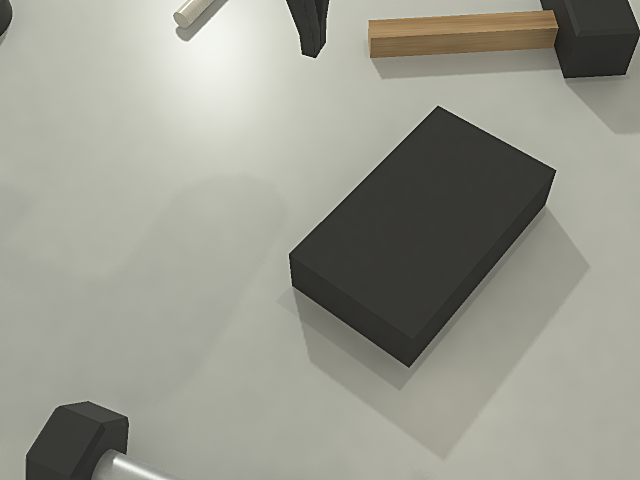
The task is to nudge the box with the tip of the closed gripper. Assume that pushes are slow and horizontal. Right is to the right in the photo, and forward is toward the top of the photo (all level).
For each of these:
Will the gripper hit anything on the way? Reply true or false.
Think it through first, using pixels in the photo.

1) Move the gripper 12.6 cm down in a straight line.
Path of the gripper's tip: (313, 48) to (319, 178)
Height above the table: 14.2 cm to 1.6 cm
Nothing is in the way.
Answer: false
